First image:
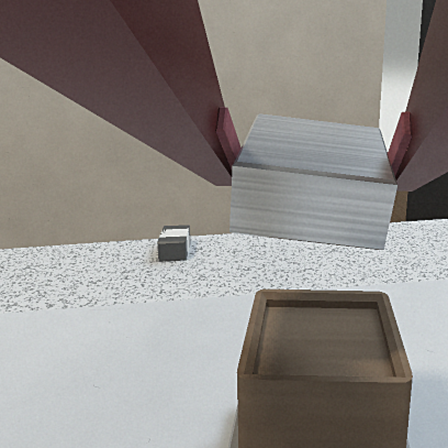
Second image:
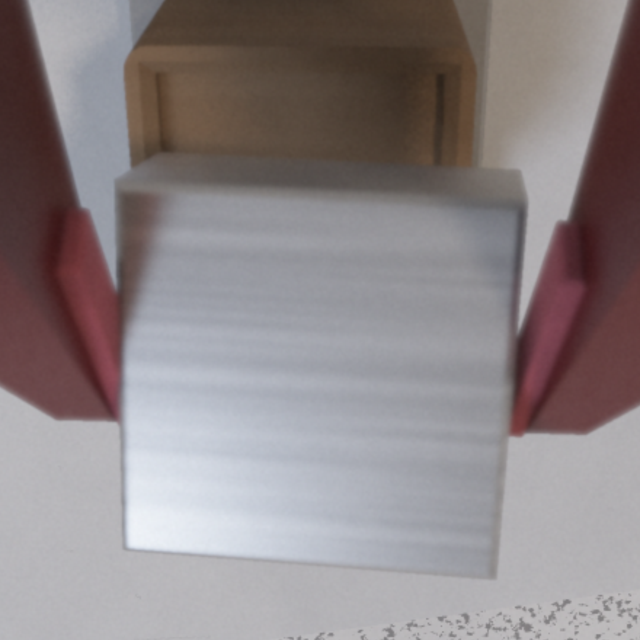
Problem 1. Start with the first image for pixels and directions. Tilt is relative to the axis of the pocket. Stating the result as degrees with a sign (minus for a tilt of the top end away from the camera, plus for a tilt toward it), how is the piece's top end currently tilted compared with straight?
+10°

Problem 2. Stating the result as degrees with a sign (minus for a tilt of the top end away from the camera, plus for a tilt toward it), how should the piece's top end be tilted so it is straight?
-10°

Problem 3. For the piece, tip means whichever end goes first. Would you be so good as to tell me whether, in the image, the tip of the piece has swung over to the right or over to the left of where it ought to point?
It has swung 5° over to the left.

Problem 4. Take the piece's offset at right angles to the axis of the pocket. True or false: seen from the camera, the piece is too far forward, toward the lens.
True

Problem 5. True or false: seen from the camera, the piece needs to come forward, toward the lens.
False

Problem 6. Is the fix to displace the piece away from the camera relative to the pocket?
Yes

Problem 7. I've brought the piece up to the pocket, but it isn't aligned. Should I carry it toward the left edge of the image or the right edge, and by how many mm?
The right edge, 5 mm

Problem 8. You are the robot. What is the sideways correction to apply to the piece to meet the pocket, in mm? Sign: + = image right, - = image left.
+5 mm

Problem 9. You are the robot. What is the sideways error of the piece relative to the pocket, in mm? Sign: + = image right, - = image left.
-5 mm
